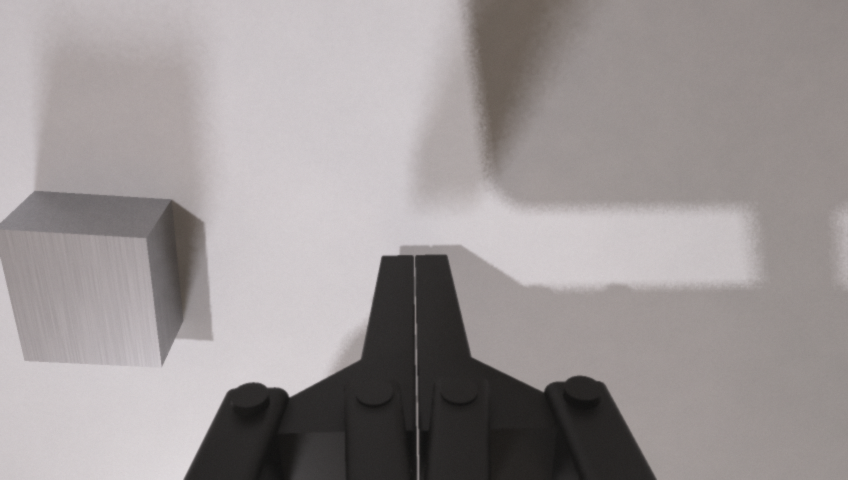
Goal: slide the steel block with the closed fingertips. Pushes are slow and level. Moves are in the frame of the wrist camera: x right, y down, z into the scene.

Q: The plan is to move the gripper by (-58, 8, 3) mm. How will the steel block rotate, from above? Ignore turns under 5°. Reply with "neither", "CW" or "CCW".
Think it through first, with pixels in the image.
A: The push goes from (414, 280) to (89, 325).
In the image, it goes mostly left.
The center of mass is at (98, 279).
The push's line passes below the center of mass.
Pushing left, below the center of mass, turns it clockwise.
Answer: CW

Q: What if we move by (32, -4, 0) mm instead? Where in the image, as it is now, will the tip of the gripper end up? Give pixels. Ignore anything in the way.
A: (602, 259)
